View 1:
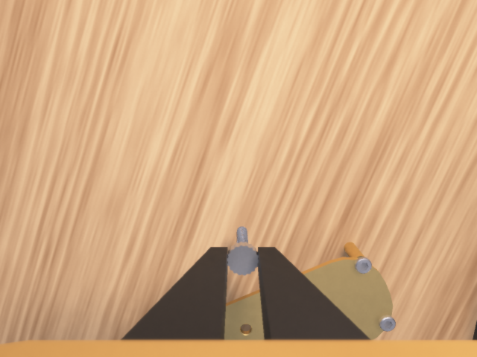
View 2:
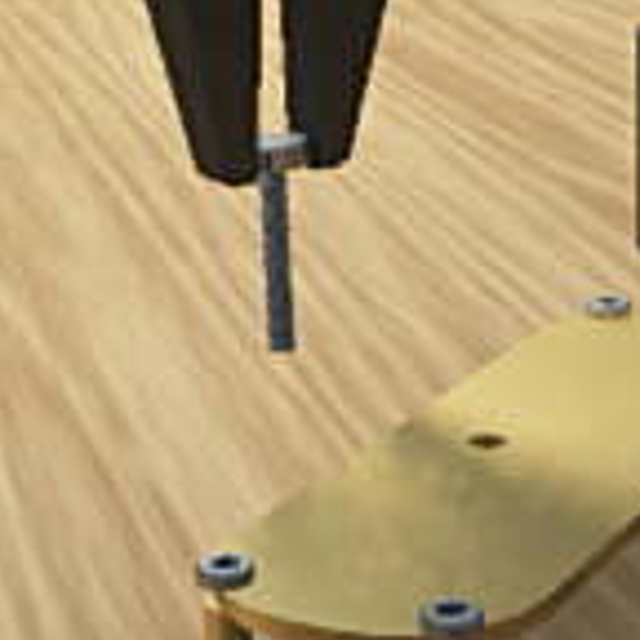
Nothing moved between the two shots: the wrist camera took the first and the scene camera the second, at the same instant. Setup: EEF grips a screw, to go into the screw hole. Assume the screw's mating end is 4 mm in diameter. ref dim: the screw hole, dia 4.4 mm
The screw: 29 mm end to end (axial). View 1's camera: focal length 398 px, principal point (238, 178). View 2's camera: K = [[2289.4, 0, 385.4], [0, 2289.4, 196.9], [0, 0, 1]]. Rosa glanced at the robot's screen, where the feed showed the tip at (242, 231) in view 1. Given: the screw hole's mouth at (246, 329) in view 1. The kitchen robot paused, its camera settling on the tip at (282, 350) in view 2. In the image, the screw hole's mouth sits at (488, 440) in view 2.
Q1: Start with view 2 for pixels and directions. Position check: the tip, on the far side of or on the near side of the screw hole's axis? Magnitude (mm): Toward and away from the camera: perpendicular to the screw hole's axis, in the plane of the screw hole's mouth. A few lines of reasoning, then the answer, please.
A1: View 2: tip at (282, 350), screw hole at (488, 440)
View 1: tip at (242, 231), screw hole at (246, 329)
Let g be the gap along the axis, d the offset away from view 2's camera, and s the offset to the right in view 2
s ≈ -25.6 mm
In view 2 it looks 12.4 mm out along the axis: 0.93 g + 0.36 d + 0.02 s = 12.4
In view 1 it looks -34.2 mm out along the axis: 0.53 g - 0.67 d + 0.52 s = -34.2
Solving: g = 1.4 mm, d = 32.3 mm
Answer: Far side, 32.3 mm
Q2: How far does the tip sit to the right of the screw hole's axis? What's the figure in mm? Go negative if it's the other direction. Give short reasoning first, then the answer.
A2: Tip at (282, 350), screw hole at (488, 440)
Gap along the axis ≈ 1.5 mm
Pushed straight in, it lands at (282, 360)
Its miss has a component of 202.4 px left
Scale that way ≈ 7.89 px/mm
Offset = 202.4 / 7.89 = 25.7 mm
Answer: -25.7
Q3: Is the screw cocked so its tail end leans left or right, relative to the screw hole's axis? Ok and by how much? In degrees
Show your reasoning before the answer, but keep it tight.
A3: Tip at (282, 350)
20 mm back along its center line: (274, 204)
If it were straight, that would be at (275, 205)
The difference has a component of 1.5 px left
At about 7.63 px/mm, that's 1.5 / 7.63 = 0.2 mm
Its tail end leans asin(0.2 / 20) = 1° that way, so its tip points right
Answer: Left, 1°
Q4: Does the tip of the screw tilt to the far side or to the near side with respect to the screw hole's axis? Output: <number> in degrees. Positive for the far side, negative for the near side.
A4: -1
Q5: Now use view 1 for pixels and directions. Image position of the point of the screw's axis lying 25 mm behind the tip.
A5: (242, 256)
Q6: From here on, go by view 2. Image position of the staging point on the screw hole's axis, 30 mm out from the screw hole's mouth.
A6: (483, 198)
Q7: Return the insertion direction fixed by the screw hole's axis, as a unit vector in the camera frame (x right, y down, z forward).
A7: [0.03, 0.97, 0.25]
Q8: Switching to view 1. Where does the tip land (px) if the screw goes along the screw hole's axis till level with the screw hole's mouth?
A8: (242, 229)
